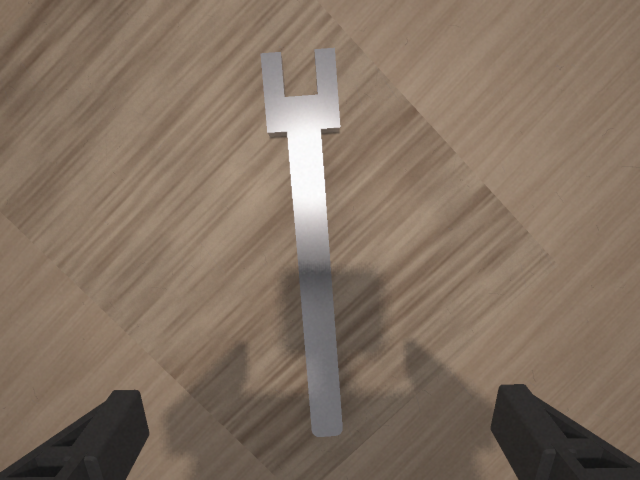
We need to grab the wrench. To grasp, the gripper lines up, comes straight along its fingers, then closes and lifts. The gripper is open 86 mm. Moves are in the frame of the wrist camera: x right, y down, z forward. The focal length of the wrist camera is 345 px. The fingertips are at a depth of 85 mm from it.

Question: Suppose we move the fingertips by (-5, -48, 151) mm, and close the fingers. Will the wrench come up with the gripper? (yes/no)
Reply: yes
